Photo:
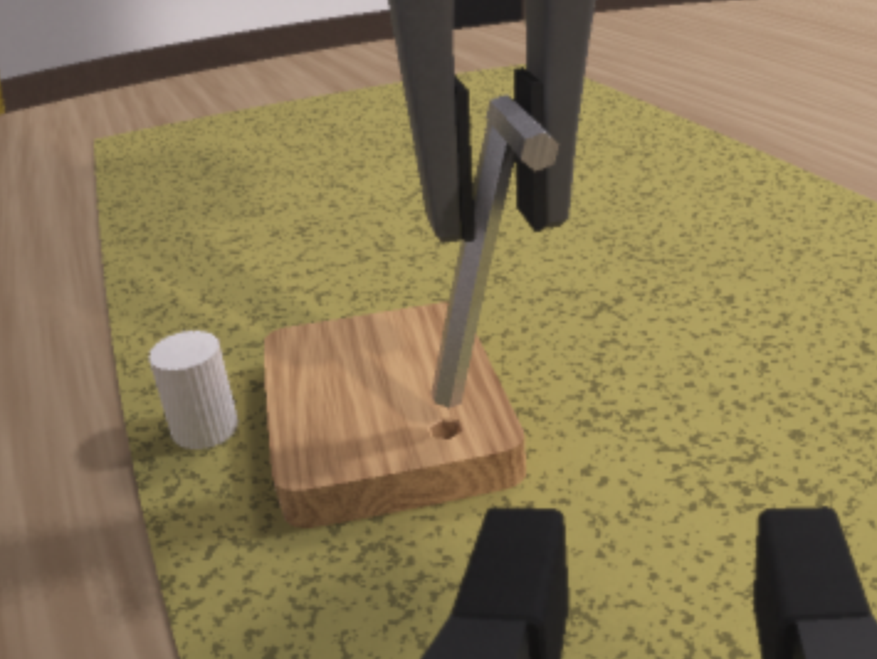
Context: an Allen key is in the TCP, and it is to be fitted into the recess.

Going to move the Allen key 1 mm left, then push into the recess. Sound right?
No. Swing the Allen key's upper end 15° left and 2° toward the camera, pivoting on its lower end. Then make that move, and slide it straight in.
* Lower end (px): [445, 400]
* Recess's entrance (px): [445, 428]
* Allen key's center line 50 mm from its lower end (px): [490, 186]
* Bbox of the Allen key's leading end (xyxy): [433, 393, 458, 408]
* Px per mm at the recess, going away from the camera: 2.6
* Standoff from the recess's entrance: 7 mm
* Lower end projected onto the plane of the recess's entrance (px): [448, 427]
